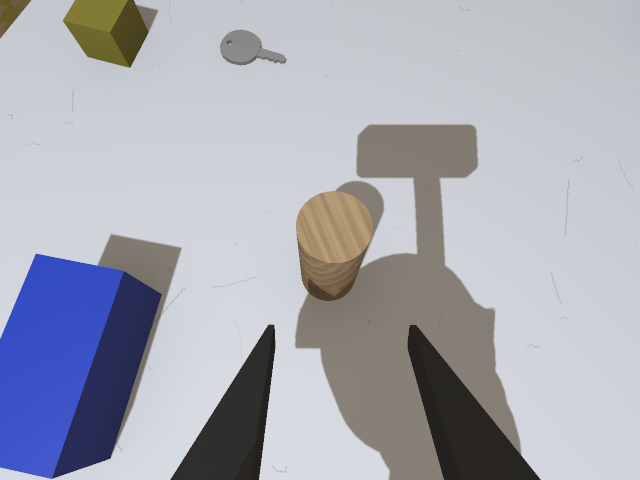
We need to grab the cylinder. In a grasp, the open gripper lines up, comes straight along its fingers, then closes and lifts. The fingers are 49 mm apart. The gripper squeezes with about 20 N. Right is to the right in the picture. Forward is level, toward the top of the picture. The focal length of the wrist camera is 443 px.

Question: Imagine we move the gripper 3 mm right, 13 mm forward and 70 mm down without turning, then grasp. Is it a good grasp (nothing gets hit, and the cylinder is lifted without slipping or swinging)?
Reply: No.

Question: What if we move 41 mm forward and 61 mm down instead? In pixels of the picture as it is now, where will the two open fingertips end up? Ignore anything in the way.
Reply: [287, 268] and [380, 268]

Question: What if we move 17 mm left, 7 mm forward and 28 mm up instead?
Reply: [212, 301] and [369, 301]

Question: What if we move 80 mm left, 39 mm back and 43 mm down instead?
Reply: [94, 439] and [208, 439]
